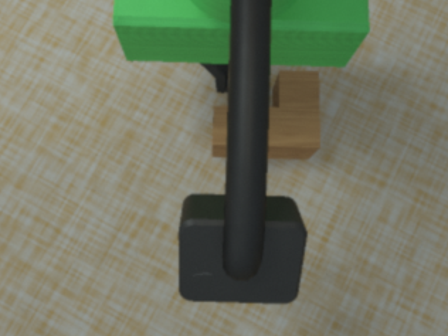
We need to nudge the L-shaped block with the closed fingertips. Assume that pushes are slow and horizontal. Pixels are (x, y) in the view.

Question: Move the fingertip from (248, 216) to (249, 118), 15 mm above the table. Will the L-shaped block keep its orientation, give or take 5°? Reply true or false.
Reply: false
